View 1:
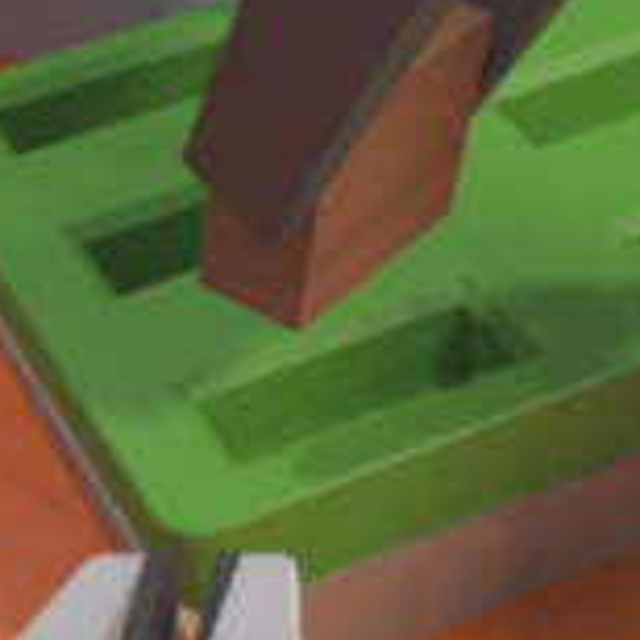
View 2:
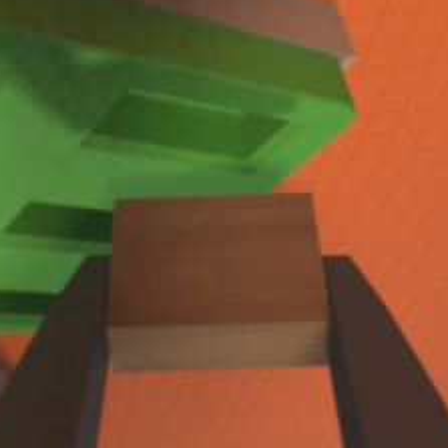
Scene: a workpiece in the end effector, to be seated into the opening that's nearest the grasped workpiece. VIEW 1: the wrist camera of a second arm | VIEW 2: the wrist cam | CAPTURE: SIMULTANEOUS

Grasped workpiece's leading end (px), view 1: (329, 246)
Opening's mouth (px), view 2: (195, 135)
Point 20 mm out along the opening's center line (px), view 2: (219, 235)
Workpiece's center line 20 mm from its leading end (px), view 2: (218, 323)
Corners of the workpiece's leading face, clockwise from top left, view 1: (196, 284), (357, 169), (450, 213), (297, 333)
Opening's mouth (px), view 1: (354, 369)
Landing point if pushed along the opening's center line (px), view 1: (348, 367)
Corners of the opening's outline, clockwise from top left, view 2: (133, 96), (294, 128), (248, 168), (91, 143)

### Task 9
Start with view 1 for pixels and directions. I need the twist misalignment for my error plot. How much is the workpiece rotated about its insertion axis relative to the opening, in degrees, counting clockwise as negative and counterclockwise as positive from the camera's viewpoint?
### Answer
34.0°

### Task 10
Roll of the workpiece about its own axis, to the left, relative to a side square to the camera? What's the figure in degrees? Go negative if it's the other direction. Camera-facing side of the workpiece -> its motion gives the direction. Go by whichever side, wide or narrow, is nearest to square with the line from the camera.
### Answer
26.3
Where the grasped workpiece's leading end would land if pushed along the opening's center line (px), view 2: (194, 138)

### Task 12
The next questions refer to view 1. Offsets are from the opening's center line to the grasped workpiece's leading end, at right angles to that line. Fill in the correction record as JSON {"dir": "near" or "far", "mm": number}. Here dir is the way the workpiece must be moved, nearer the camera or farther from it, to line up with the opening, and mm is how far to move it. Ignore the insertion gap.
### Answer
{"dir": "near", "mm": 0.7}

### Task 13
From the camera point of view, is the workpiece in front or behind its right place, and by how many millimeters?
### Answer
Behind, 0.7 mm

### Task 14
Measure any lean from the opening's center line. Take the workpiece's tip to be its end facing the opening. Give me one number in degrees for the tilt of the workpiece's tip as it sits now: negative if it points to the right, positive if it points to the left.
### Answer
+16.1°
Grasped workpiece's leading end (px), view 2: (213, 219)
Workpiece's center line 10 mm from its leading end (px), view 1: (343, 166)

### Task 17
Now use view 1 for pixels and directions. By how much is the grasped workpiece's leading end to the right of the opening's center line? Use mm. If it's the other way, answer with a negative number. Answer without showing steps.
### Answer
-0.7
